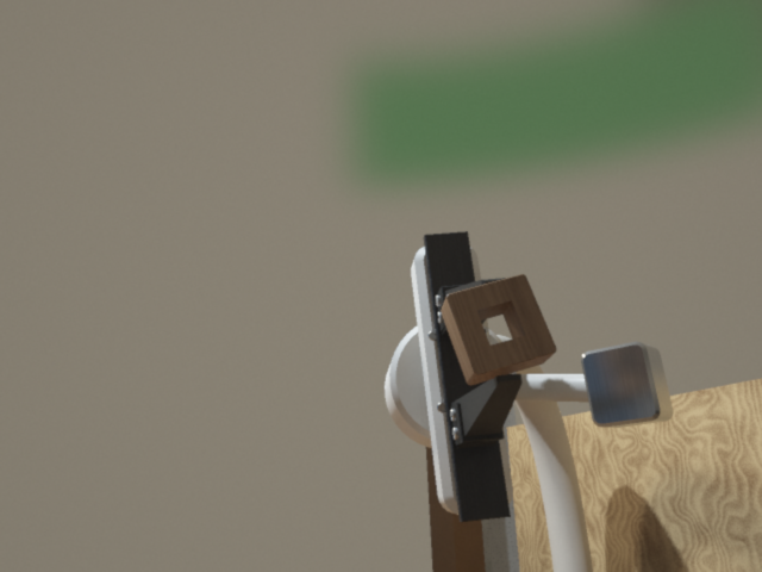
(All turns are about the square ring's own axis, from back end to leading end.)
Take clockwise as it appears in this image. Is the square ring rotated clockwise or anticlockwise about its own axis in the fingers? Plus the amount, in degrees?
11° anticlockwise

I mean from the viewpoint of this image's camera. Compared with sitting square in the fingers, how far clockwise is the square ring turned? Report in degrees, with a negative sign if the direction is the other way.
-11
